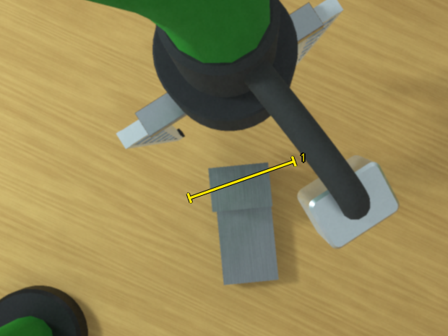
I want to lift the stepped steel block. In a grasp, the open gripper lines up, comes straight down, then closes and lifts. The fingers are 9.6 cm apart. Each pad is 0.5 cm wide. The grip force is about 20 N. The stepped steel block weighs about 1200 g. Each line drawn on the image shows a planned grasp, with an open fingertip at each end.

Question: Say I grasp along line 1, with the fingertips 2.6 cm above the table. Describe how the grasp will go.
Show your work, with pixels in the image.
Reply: Open fingertips: (189, 198) and (293, 161)
Way in: clear.
The fingers overlap it by 3.2 cm from their tips.
Width at the pads: 5.0 cm
Once gripped, the pads press on it about 15° from head-on.
Weight: about 1200 g
Center of mass: (243, 208), 2.5 cm horizontally from the middle of where it's gripped
That's more twist than the pads can resist.
Answer: It swings in the fingers, since they grip too far from its center of mass.
